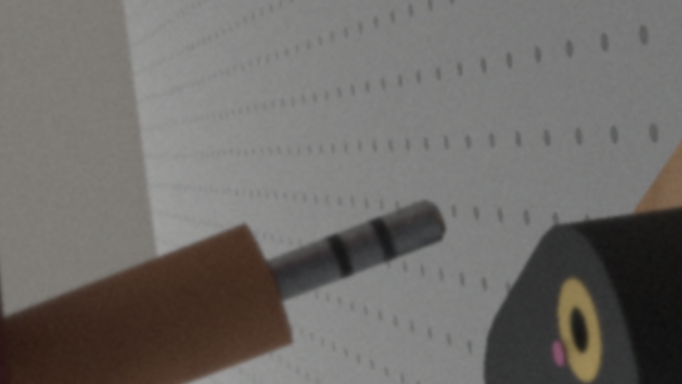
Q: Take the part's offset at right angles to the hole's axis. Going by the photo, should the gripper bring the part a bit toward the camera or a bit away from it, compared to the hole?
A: A bit away from the camera, 0.9 mm.

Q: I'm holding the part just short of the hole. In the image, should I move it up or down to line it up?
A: down

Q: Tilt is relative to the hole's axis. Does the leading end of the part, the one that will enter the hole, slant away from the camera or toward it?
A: toward

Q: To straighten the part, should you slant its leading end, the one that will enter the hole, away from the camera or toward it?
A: away

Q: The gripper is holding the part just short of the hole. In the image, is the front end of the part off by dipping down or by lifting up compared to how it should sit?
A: up
